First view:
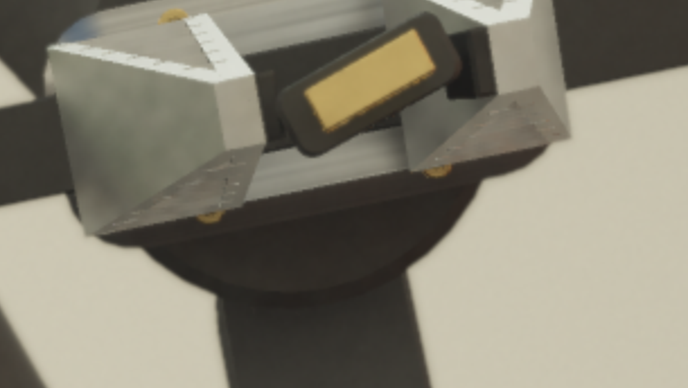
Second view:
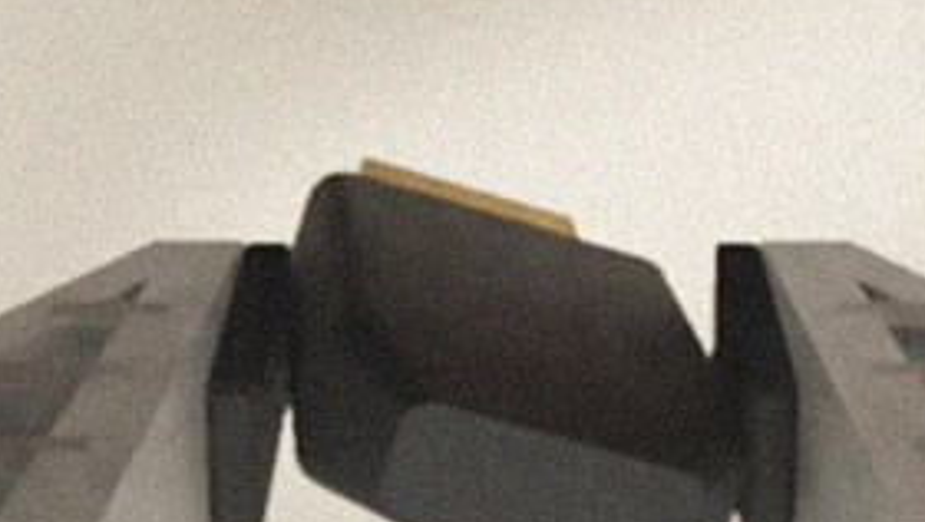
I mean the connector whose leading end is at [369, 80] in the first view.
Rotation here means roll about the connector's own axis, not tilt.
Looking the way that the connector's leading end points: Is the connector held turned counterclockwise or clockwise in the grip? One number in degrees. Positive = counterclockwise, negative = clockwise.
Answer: -18
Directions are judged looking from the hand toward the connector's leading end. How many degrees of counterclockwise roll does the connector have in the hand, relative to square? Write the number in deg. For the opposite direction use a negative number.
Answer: -18
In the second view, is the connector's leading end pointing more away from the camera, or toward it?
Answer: away
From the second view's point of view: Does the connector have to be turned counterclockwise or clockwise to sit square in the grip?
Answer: counterclockwise
